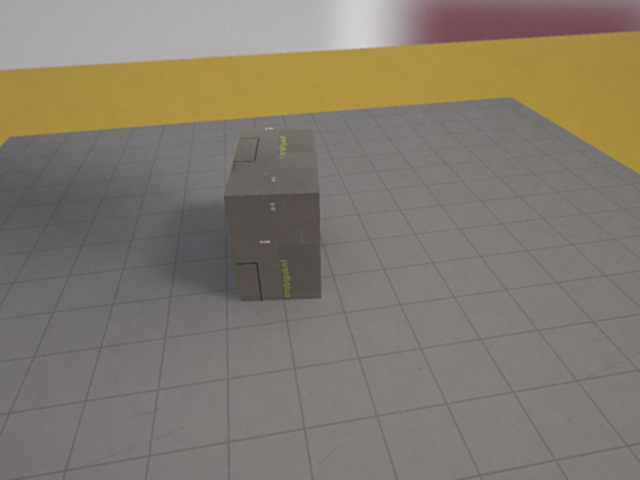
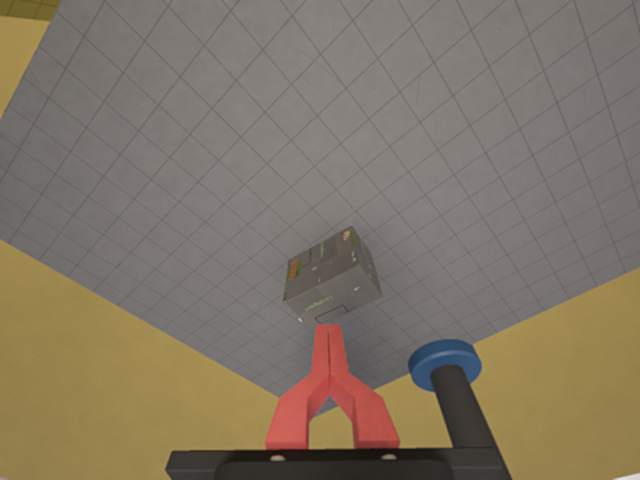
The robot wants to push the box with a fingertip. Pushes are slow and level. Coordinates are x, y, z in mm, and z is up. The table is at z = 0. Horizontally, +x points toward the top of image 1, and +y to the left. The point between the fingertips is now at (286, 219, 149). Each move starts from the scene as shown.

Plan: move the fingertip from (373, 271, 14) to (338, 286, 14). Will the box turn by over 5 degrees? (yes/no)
yes

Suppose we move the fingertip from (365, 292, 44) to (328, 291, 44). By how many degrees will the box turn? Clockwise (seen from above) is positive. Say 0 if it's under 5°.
-15

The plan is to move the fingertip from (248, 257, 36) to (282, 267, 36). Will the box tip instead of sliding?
No.

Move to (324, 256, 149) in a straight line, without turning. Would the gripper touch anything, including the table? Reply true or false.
false

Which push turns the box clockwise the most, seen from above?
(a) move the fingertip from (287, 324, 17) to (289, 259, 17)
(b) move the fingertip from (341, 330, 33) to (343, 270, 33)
(b)

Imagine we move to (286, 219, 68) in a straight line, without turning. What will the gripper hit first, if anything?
Nothing

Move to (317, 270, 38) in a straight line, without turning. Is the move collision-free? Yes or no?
No

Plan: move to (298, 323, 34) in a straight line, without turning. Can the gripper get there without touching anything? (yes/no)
no
